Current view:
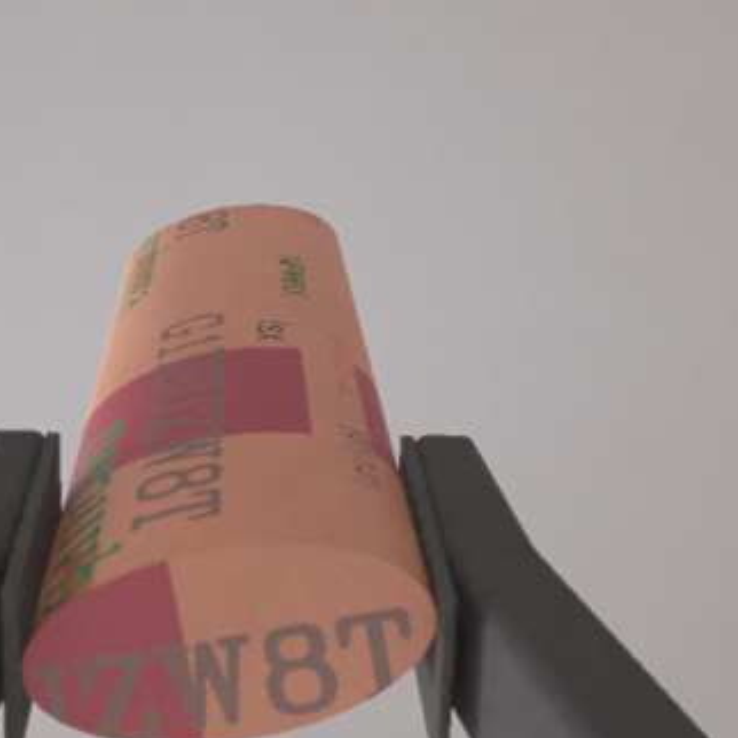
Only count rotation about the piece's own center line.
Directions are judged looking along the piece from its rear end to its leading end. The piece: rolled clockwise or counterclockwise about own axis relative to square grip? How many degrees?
11° counterclockwise
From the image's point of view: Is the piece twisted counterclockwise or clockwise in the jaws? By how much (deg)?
11° counterclockwise
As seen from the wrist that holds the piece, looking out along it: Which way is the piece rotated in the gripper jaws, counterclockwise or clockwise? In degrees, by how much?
11° counterclockwise
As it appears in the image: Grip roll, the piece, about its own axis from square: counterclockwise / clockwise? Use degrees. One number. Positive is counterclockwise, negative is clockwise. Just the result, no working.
11
